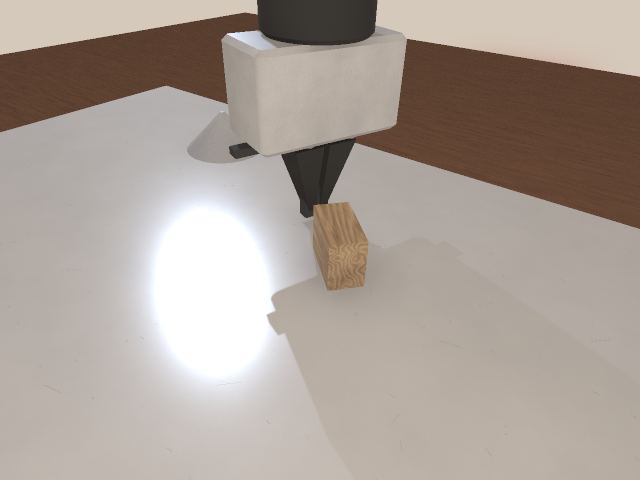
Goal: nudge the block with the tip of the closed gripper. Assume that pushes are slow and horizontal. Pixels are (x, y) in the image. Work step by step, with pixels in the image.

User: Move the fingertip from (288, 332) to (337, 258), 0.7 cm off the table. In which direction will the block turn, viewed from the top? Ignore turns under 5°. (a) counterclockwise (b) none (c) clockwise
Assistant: Center of mass: (338, 244)
The line of the push goes through the center of mass.
The fingertip meets that side 54° from head-on, so it slides along it, and the force ends up right of the center of mass.
That turns it counterclockwise.
Answer: a
